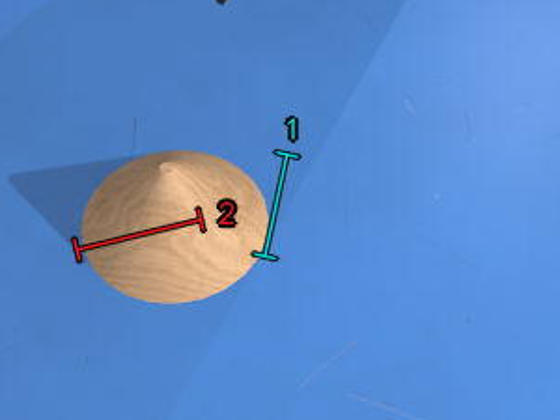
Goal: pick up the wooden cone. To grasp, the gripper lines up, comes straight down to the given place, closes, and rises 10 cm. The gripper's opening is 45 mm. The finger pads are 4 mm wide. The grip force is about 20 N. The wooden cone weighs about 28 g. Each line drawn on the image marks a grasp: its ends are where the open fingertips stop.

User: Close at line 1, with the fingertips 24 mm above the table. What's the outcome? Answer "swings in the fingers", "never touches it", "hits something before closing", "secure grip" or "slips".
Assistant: never touches it
